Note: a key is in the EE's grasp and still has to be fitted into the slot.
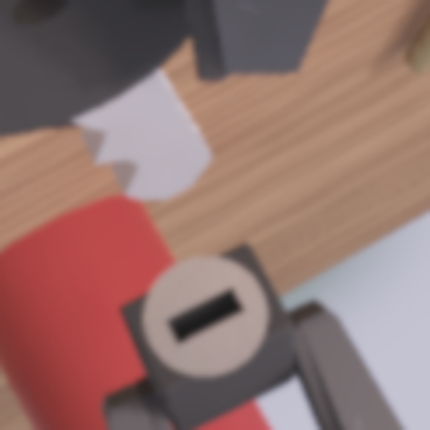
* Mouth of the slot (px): (205, 315)
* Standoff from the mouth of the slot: 50.0 mm
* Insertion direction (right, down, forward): [0.03, 0.35, 0.94]
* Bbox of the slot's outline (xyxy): [165, 286, 245, 345]
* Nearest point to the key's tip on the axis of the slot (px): (170, 159)
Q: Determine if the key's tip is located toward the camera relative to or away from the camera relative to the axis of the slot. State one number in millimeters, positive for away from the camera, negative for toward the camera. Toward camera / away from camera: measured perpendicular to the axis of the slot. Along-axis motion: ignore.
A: -1.8
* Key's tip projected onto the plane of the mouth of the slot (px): (206, 331)
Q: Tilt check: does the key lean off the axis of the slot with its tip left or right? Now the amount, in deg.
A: Right, 9 deg
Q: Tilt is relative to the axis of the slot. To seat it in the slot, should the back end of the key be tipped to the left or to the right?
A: right
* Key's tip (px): (171, 179)
